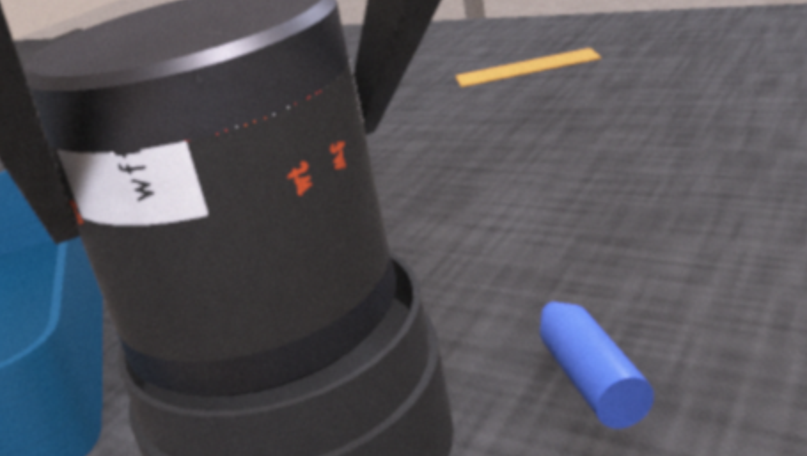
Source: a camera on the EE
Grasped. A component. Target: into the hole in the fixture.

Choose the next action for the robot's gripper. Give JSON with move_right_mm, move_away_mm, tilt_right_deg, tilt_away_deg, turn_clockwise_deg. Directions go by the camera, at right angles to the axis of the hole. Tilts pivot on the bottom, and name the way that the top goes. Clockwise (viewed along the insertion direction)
{"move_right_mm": 1.4, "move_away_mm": -0.6, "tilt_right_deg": 0, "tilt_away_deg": 0, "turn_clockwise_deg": 0}
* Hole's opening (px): [269, 313]
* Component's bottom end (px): [262, 312]
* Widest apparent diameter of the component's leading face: 260 px
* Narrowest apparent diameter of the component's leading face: 133 px
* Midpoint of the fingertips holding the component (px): [220, 176]
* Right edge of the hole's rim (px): [406, 272]
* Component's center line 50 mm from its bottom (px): [205, 117]
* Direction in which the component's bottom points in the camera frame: [0.20, 0.89, 0.41]
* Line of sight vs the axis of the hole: 59°

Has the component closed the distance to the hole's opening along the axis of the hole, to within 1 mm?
Yes
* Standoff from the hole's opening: 0.4 mm
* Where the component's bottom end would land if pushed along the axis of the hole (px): [262, 313]
